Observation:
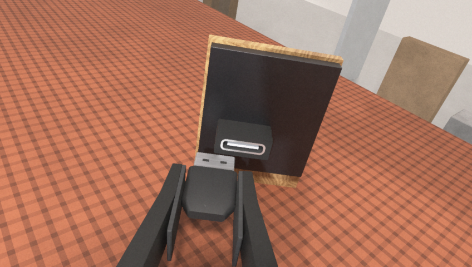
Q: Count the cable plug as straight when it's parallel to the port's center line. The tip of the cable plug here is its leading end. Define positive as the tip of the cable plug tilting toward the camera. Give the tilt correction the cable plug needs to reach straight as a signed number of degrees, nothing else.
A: -5
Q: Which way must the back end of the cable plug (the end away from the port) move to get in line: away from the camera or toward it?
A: Toward it
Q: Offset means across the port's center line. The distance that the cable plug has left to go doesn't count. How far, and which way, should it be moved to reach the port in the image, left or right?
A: 14.2 mm right
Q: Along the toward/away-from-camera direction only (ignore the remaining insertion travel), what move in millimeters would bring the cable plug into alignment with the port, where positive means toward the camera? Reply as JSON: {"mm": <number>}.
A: {"mm": 5.9}
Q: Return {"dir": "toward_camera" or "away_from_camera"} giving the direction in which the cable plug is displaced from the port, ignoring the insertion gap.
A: {"dir": "away_from_camera"}
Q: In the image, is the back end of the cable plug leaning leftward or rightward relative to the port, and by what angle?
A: Leftward, 2°
